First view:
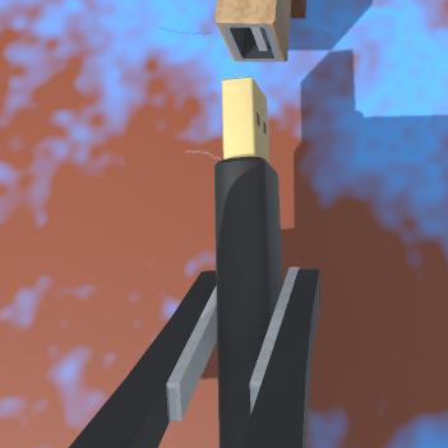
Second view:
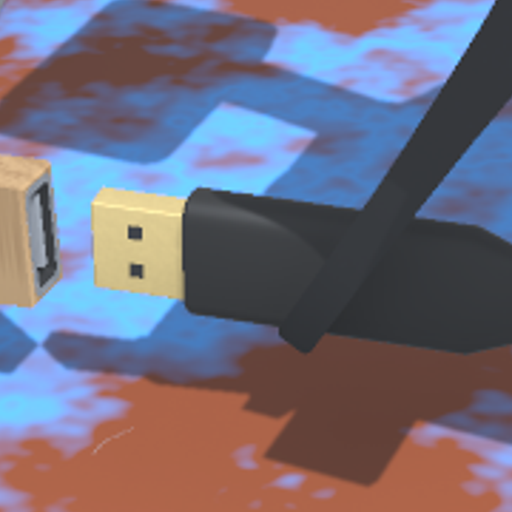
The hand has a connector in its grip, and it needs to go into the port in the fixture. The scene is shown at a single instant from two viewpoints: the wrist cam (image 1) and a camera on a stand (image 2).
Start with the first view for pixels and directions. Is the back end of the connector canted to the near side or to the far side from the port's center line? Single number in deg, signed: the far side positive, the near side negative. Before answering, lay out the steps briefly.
Tip at (245,88)
30 mm back along its center line: (251,297)
If it were straight, that would be at (227,297)
The difference has a component of 1.3 px to the far side
At about 0.85 px/mm, that's 1.3 / 0.85 = 1.5 mm
Its back end leans asin(1.5 / 30) = 3° that way, so its tip points to the near side
=> +3
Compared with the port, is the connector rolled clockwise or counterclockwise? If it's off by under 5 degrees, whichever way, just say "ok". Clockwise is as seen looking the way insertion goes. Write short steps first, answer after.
Across its tip, its midline runs from (230,90) to (260,87)
Matched to the port, that would run from (229,90) to (260,87)
So it's rolled about 2° counterclockwise
=> ok
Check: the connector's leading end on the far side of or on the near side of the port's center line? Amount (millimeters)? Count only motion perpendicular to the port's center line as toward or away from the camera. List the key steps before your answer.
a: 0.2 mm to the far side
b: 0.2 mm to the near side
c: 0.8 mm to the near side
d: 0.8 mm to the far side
The first view: tip at (245,88), port at (253,43)
The second view: tip at (97,237), port at (43,235)
Let g be the gap along the axis, d the offset away from the first view's camera, and s the offset to the right in the first view
s ≈ -0.6 mm
In the first view it looks 6.8 mm out along the axis: 0.92 g + 0.38 d = 6.8
In the second view it looks -0.6 mm across the axis (down is positive): 0.95 d - 0.31 s = -0.6
Solving: g = 7.7 mm, d = -0.8 mm
=> c
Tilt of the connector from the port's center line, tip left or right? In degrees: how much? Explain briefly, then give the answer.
Tip at (245,88)
30 mm back along its center line: (251,297)
If it were straight, that would be at (227,297)
The difference has a component of 24.7 px right
At about 7.49 px/mm, that's 24.7 / 7.49 = 3.3 mm
Its back end leans asin(3.3 / 30) = 6° that way, so its tip points left
=> Left, 6 degrees
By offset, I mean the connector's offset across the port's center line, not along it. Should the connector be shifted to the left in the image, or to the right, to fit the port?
It should be shifted to the right.
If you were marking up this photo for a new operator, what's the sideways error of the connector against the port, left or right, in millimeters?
Left, 0.6 mm
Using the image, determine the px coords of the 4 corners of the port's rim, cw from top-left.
(228,27), (264,27), (275,59), (242,58)
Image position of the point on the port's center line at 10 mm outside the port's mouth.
(247,104)
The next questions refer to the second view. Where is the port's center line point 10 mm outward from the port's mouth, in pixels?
(116,244)
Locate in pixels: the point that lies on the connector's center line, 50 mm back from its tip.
(493,293)
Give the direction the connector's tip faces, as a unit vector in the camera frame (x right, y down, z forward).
[-0.97, -0.16, 0.19]
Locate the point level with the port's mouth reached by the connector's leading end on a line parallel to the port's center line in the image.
(41,229)
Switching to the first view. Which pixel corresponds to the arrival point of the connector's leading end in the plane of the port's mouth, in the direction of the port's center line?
(249,41)
